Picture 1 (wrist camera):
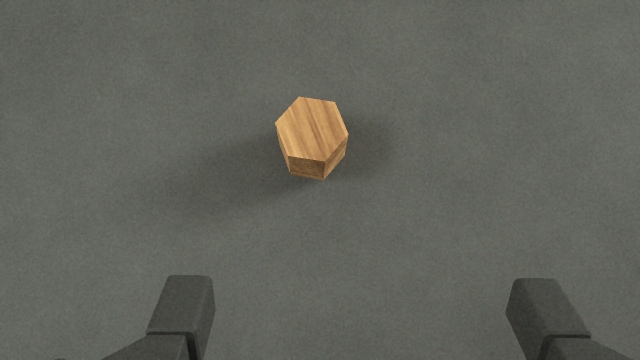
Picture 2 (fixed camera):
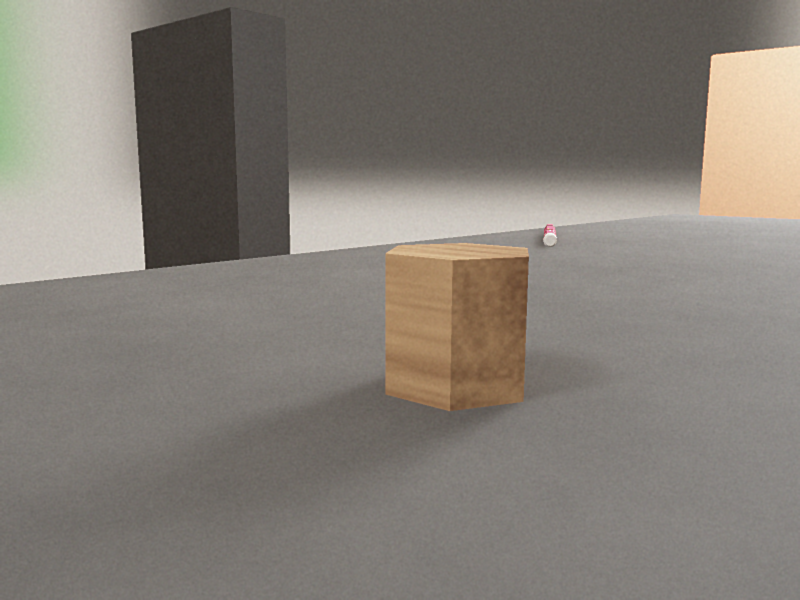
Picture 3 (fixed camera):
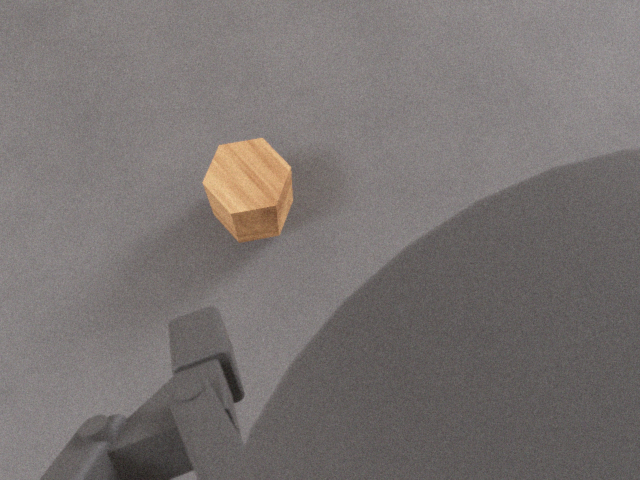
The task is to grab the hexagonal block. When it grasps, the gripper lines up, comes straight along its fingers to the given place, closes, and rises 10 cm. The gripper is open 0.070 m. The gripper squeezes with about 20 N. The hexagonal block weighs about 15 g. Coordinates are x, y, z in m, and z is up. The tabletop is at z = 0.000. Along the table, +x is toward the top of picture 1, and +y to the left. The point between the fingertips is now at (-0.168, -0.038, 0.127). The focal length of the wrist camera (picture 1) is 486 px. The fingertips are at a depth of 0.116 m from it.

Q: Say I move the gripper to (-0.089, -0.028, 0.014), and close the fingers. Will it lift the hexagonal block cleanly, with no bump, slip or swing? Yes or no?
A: Yes
